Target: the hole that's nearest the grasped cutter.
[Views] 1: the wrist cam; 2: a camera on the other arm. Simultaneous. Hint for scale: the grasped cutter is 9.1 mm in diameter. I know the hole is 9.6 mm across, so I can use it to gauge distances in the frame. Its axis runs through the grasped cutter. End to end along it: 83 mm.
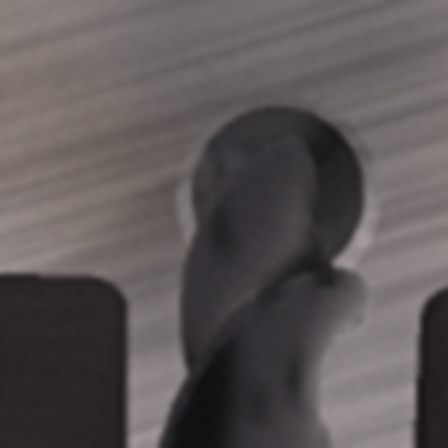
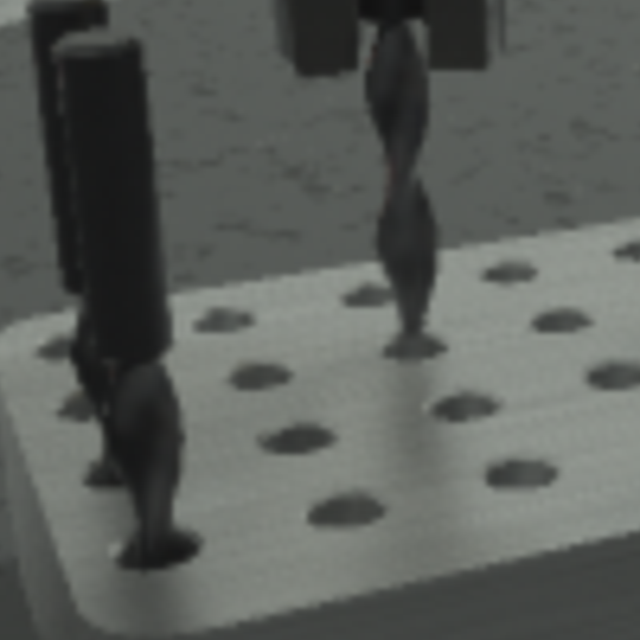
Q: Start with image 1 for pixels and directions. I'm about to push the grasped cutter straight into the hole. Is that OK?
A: Yes. It's lined up and straight, so guide it straight in.
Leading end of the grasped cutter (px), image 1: (277, 220)
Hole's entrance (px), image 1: (278, 197)
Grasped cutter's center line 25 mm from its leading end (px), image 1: (272, 405)
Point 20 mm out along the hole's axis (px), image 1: (275, 329)
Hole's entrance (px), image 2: (414, 345)
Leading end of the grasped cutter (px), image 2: (412, 325)
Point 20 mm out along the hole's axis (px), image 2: (405, 217)
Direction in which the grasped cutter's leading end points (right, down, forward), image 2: [0.00, 0.94, 0.34]
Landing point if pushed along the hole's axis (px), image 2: (414, 346)
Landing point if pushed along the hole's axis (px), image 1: (278, 201)
